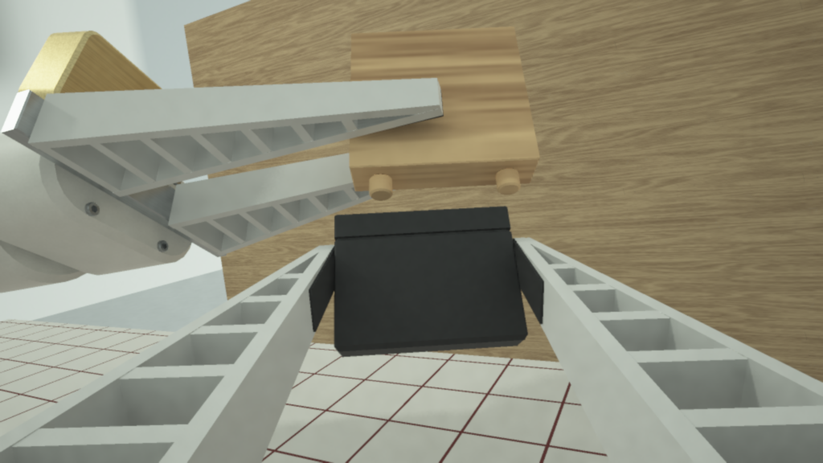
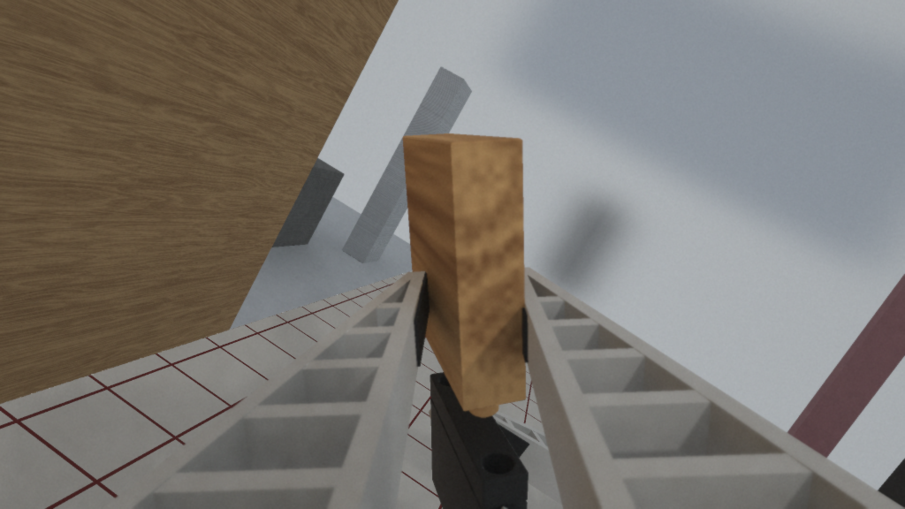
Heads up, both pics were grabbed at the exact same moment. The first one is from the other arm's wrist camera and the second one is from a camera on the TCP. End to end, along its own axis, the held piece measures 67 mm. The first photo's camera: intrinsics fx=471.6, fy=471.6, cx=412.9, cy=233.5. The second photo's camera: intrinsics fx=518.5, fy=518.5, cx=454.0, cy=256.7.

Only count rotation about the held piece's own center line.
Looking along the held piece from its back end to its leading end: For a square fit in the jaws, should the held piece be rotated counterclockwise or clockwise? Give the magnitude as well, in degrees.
Clockwise, 15.3 deg
